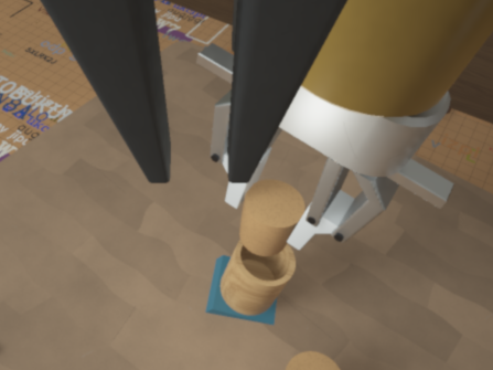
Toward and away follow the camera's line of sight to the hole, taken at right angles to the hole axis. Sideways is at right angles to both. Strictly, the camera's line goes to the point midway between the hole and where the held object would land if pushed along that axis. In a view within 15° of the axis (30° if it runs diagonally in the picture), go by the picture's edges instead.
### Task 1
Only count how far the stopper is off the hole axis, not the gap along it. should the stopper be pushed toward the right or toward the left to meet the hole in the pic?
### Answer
toward the right

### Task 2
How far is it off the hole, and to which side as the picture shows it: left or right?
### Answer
7.5 mm to the left

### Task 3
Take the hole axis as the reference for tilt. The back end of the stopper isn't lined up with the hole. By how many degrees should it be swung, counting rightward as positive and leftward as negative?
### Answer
+5°

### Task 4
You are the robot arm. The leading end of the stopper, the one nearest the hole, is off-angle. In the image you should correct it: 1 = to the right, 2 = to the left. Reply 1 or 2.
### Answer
2
